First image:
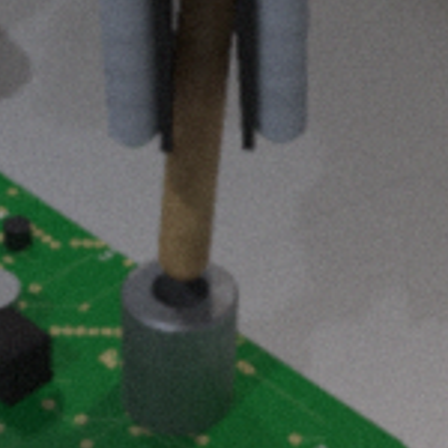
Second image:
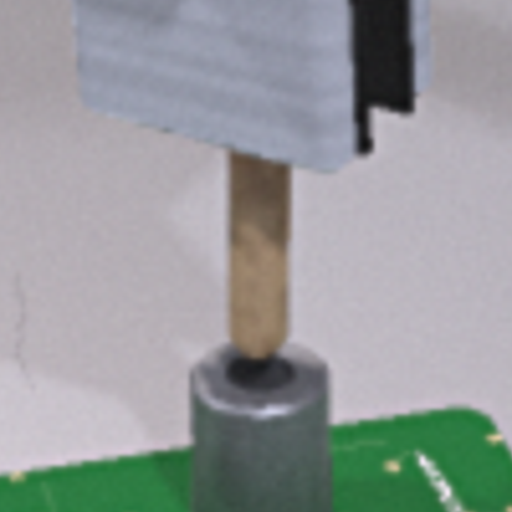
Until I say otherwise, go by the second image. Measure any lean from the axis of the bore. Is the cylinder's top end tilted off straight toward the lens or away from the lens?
Away from the lens, 2 degrees.
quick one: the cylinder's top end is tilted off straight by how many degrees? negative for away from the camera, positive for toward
-2°
